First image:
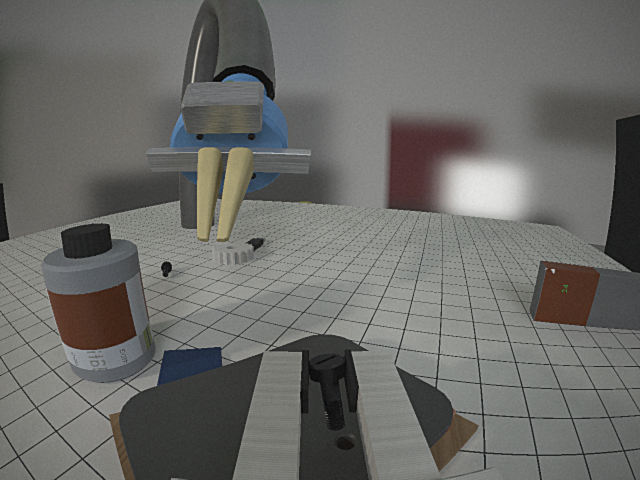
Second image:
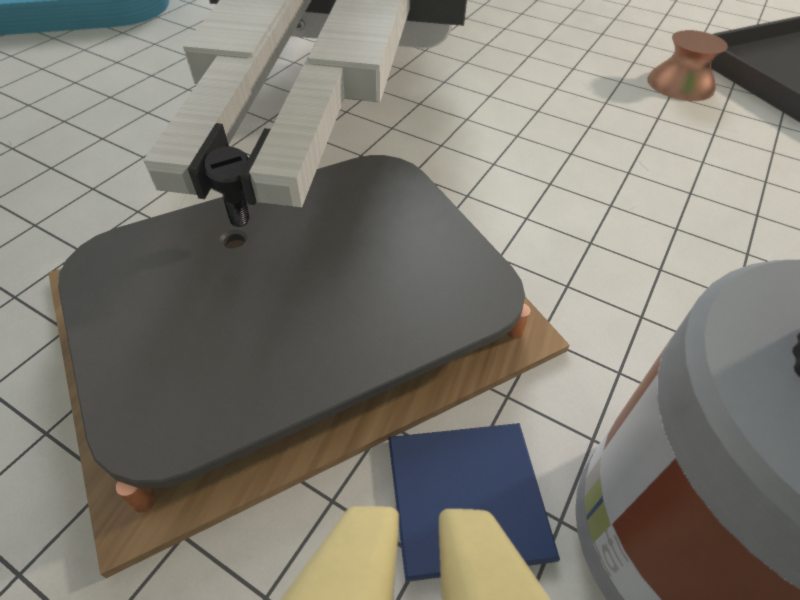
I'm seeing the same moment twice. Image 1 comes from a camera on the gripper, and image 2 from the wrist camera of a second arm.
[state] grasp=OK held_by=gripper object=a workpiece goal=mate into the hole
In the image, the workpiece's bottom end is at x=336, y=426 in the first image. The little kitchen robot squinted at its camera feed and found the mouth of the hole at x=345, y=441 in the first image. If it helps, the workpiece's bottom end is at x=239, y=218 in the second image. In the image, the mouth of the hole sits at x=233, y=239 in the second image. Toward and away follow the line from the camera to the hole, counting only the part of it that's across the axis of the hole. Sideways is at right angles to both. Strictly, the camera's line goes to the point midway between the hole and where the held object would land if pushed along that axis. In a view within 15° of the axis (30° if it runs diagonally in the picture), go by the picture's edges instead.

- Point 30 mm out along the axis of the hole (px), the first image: x=351, y=376
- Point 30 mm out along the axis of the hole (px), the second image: x=208, y=153
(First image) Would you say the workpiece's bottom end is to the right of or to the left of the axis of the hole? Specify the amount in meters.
0.0036 m left
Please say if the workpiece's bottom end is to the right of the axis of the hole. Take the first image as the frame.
No
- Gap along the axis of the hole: 0.0084 m
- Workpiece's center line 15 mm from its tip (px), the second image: x=231, y=186
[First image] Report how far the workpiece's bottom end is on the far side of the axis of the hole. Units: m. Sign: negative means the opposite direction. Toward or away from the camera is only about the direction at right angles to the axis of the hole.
-0.0006
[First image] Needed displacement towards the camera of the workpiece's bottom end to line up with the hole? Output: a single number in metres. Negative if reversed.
-0.0006
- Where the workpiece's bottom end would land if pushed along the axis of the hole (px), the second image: x=245, y=240
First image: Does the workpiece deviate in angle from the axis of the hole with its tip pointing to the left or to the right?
Right
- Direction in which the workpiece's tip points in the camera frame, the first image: [0.14, 0.99, 0.01]
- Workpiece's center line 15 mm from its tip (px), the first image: x=330, y=387
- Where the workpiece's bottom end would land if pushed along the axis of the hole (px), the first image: x=335, y=441
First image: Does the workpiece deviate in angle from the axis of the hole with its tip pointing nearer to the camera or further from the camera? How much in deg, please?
12 degrees nearer
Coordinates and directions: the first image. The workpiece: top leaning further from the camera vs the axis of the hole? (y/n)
Yes
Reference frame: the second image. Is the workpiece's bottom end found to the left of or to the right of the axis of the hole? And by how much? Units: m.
0.0032 m right
